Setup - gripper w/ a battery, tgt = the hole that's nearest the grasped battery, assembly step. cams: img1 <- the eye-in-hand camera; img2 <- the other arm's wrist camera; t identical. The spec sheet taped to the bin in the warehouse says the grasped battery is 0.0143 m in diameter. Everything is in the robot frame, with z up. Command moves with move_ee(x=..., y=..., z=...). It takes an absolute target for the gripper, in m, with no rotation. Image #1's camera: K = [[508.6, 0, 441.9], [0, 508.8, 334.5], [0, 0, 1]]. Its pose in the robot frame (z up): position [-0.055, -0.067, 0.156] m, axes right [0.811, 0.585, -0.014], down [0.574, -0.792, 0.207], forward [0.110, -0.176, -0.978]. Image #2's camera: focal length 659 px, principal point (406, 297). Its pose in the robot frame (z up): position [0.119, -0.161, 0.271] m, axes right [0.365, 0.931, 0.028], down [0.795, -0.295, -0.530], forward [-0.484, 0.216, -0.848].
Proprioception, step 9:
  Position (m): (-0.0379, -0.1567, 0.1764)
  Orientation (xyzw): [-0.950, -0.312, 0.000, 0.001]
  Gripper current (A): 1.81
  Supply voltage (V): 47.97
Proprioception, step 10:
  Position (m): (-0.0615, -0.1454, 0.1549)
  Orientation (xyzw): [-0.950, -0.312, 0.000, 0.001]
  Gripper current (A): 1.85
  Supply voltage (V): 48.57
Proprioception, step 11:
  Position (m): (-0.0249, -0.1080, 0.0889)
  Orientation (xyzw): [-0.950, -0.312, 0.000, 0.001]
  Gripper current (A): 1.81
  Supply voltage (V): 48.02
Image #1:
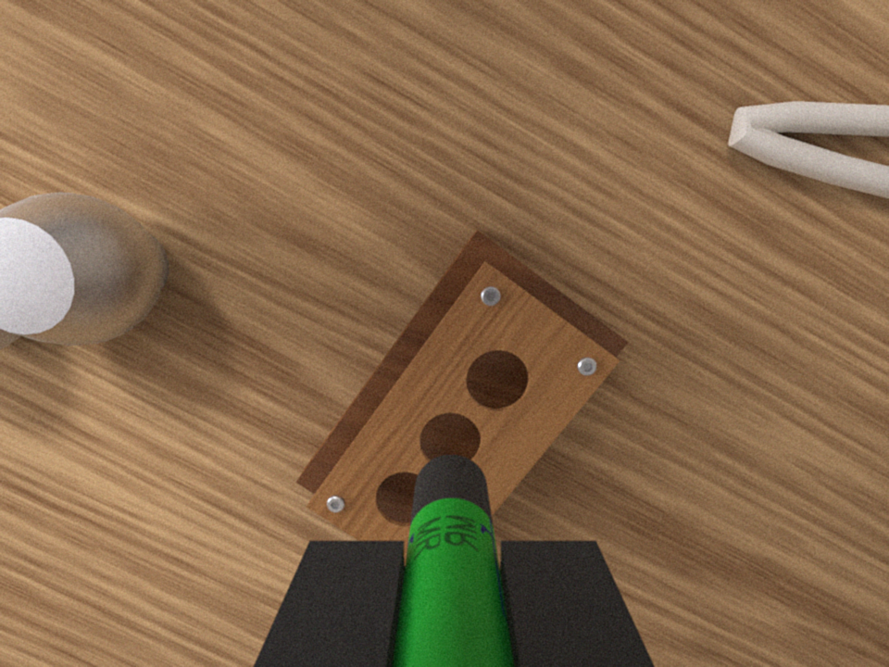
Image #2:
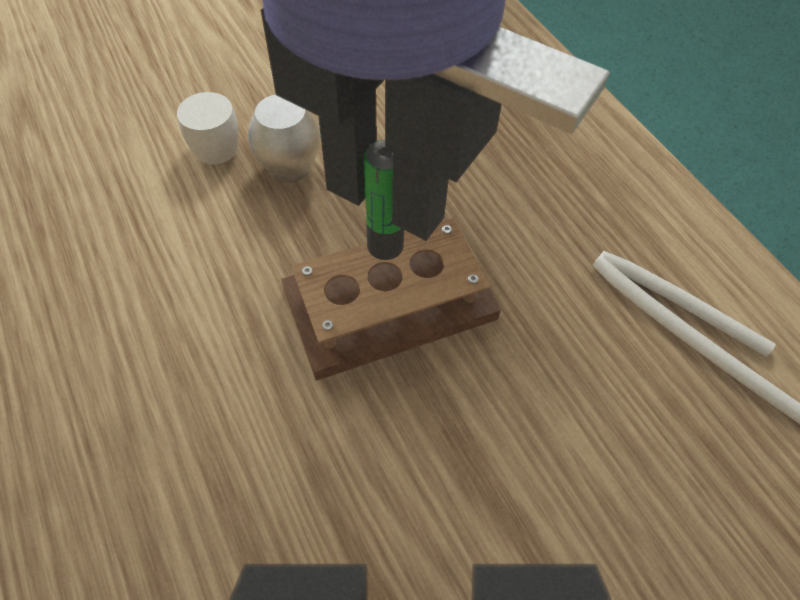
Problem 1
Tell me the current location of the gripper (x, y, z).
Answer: (-0.0249, -0.1080, 0.0889)
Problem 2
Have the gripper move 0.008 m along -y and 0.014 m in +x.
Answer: move_ee(x=-0.0109, y=-0.1160, z=0.0889)
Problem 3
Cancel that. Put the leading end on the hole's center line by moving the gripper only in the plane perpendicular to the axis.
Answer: move_ee(x=-0.0251, y=-0.1080, z=0.0889)
